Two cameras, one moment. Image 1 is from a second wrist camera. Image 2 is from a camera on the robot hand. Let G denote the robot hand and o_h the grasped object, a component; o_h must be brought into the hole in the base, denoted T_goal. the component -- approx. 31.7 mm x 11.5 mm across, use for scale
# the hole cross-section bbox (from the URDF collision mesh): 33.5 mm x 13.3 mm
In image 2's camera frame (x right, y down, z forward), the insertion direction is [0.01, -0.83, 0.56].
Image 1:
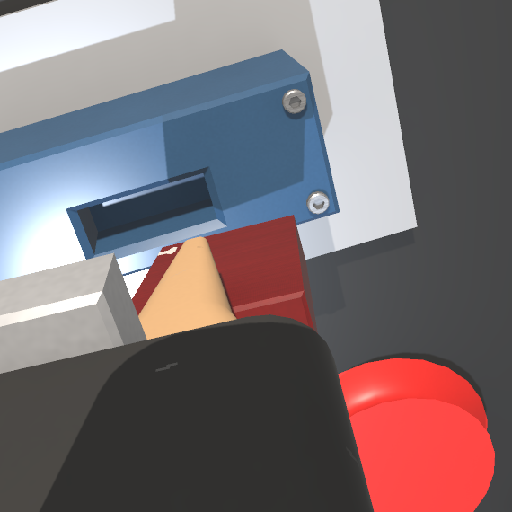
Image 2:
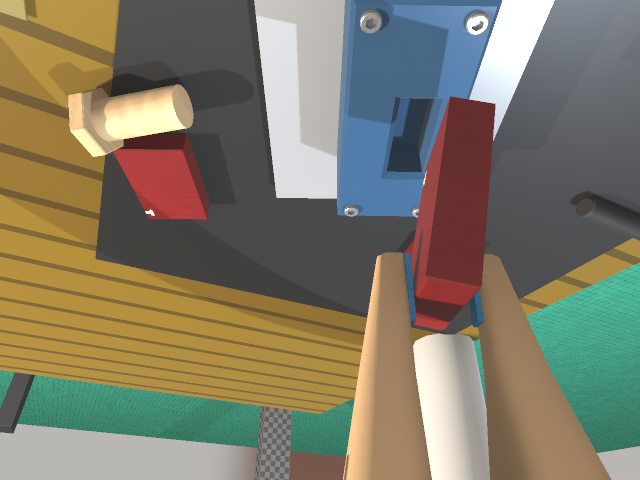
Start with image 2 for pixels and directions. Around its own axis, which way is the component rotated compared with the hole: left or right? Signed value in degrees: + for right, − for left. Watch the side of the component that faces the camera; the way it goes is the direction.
0
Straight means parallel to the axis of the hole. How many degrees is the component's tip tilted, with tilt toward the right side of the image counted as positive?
14°
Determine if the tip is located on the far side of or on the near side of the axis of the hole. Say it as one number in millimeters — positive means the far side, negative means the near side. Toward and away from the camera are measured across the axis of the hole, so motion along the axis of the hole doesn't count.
-15
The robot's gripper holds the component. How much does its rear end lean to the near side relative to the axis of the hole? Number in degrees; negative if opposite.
-3
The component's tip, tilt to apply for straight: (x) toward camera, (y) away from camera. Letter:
y
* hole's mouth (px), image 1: (148, 217)
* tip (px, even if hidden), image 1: (233, 253)
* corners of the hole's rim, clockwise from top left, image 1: (76, 213), (203, 175), (217, 222), (93, 258)
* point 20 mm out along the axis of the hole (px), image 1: (148, 252)
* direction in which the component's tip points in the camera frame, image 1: [0.08, -0.21, 0.97]
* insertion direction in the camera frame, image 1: [-0.10, -0.37, 0.92]
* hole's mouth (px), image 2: (412, 142)
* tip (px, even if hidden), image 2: (456, 138)
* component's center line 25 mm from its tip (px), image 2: (447, 212)
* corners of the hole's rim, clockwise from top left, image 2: (401, 102), (443, 102), (422, 176), (387, 175)
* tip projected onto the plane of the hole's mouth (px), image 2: (447, 98)
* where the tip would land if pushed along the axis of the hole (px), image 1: (225, 222)
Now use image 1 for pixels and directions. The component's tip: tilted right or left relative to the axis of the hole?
right
